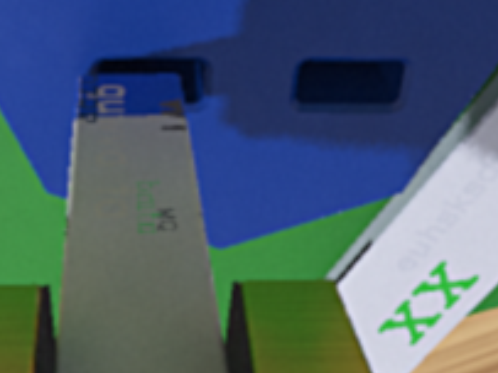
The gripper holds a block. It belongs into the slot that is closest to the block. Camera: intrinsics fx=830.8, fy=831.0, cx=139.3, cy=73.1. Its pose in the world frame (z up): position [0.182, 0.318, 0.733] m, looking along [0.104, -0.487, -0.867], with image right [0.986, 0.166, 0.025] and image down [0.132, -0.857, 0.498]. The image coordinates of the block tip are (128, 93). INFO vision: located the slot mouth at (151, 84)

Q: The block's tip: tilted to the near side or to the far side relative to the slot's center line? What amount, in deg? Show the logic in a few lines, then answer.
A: Tip at (128, 93)
50 mm back along its center line: (137, 310)
If it were straight, that would be at (135, 333)
The difference has a component of 21.5 px to the near side
At about 6.72 px/mm, that's 21.5 / 6.72 = 3.2 mm
Its back end leans asin(3.2 / 50) = 4° that way, so its tip points to the far side
Answer: far side, 4°

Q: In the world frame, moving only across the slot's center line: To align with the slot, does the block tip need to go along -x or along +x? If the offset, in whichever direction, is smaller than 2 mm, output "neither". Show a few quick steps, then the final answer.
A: Move right ≈ 3.6 mm, along [0.98, 0.21, 0.00]
Move to the far side ≈ 0.0 mm, along [0.21, -0.98, 0.00]
x: 3.6 × 0.98 + 0.0 × 0.21 = 3.5 mm
Answer: +x

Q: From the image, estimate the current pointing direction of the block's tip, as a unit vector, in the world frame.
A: [0.00, -0.06, -1.00]

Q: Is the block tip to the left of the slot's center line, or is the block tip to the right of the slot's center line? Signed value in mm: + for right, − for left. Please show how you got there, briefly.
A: Tip at (128, 93), slot at (151, 84)
Gap along the axis ≈ 2.3 mm
Pushed straight in, it lands at (128, 85)
Its miss has a component of 22.4 px left
Scale that way ≈ 6.15 px/mm
Offset = 22.4 / 6.15 = 3.6 mm
Answer: -3.6

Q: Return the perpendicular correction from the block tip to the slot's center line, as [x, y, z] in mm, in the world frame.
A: [3.6, 0.7, 0.0]

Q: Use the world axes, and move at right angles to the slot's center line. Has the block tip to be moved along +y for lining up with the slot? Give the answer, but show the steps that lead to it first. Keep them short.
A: Move right ≈ 3.6 mm, along [0.98, 0.21, 0.00]
Move to the far side ≈ 0.0 mm, along [0.21, -0.98, 0.00]
y: 3.6 × 0.21 + 0.0 × -0.98 = 0.8 mm
Answer: yes

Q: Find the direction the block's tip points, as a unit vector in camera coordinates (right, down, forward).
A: [-0.03, -0.44, 0.90]

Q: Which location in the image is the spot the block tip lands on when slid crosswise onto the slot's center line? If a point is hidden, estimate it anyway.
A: (151, 92)
